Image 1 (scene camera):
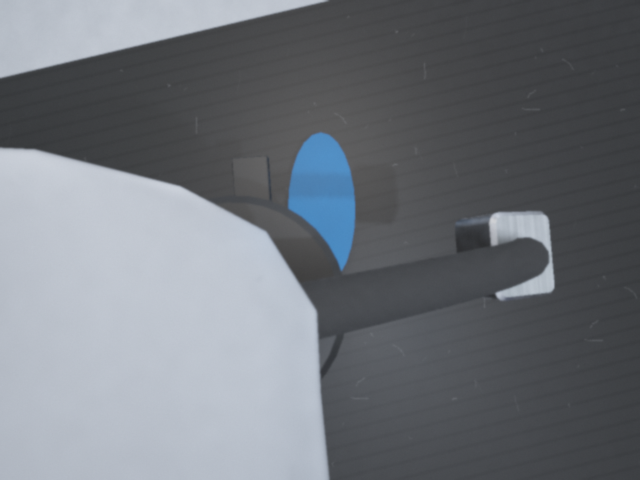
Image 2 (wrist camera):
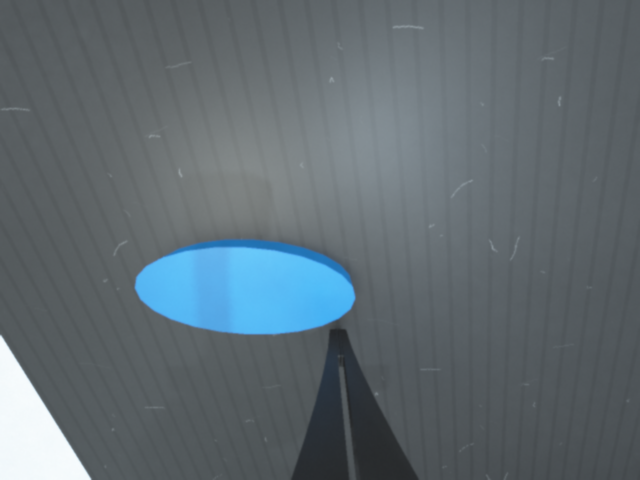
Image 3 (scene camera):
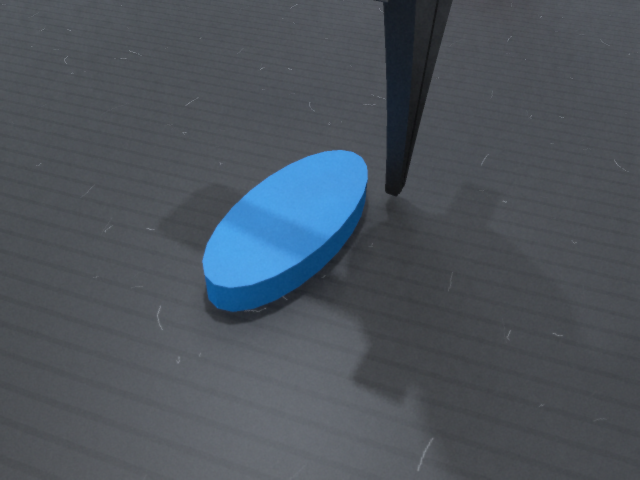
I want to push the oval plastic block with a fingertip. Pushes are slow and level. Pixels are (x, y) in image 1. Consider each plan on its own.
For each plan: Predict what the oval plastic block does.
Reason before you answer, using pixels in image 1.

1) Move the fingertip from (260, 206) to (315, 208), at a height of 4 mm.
Center of mass: (321, 209)
Looking along the push, its line passes 1 mm left of the center of mass.
That leaves almost no lever to turn it.
Answer: It slides along with almost no turn.

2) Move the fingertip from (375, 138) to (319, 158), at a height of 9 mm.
Center of mass: (321, 209)
Looking along the push, its line passes 40 mm right of the center of mass.
Pushing on the right turns it counterclockwise.
Answer: It slides, and turns counterclockwise by about 15° (seen from above).

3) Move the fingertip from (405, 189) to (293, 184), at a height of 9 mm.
Center of mass: (321, 209)
Looking along the push, its line passes 19 mm right of the center of mass.
Pushing on the right turns it counterclockwise.
Answer: It slides, and turns counterclockwise by about 45° (seen from above).
